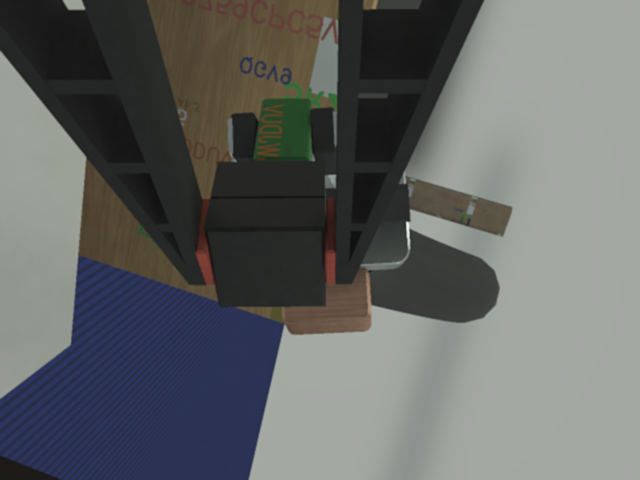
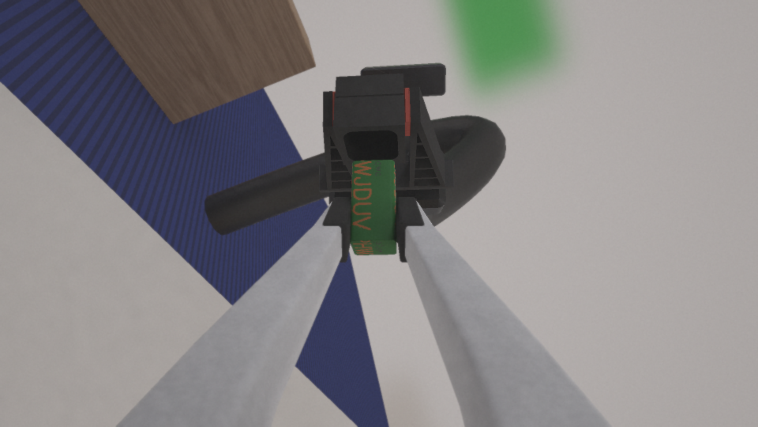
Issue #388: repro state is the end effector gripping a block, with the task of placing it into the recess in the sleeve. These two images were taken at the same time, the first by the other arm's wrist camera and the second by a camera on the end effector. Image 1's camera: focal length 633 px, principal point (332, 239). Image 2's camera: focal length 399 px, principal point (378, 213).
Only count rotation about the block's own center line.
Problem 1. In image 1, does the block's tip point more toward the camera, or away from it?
toward

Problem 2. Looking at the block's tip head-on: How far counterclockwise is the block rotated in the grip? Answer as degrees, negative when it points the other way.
-4

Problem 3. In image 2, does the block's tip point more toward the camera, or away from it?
away
